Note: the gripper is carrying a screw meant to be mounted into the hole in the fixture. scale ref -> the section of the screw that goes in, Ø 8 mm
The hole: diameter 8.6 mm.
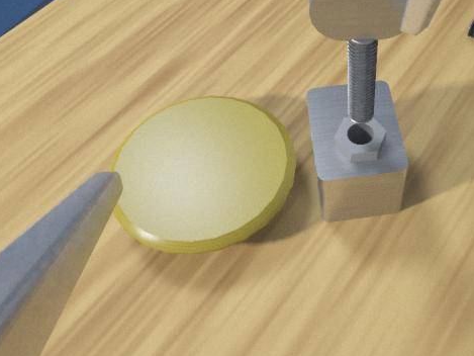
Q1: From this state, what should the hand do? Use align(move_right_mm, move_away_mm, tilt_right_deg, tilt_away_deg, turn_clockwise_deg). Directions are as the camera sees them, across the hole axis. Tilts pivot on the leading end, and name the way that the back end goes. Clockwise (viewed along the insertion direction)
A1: align(0.0, 0.1, 0, 0, 0)
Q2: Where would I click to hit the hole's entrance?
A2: [360, 133]
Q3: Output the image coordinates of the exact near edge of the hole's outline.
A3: [360, 144]
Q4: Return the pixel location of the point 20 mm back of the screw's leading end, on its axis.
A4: [362, 67]
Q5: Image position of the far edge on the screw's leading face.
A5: [361, 104]
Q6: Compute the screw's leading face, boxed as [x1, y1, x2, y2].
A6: [348, 104, 373, 124]
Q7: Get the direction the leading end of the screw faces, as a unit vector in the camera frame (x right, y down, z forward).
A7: [0.00, 0.54, 0.84]
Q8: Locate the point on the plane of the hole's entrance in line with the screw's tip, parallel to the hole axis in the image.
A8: [360, 133]
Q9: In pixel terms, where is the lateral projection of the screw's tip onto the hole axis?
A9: [360, 114]
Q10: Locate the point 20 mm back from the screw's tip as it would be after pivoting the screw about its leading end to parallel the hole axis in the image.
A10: [362, 67]
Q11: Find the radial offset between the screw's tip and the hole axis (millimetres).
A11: 0
